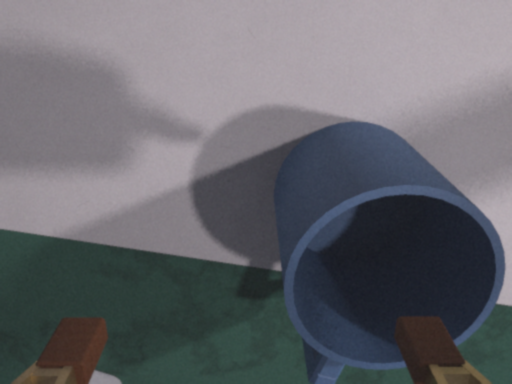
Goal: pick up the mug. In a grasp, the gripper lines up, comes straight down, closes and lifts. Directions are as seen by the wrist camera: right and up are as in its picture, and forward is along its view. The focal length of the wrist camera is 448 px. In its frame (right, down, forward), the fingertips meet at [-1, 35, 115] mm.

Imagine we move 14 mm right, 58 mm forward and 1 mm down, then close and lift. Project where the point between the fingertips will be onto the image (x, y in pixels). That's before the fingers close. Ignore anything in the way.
[289, 283]

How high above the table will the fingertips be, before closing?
87 mm

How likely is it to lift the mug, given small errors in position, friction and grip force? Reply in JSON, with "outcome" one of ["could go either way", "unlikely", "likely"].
{"outcome": "could go either way"}

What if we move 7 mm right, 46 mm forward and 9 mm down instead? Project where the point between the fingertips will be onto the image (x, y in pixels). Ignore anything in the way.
[273, 314]

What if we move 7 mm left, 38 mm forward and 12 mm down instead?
[230, 327]

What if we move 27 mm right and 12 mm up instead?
[357, 280]

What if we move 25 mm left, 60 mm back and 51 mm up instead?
[39, 56]
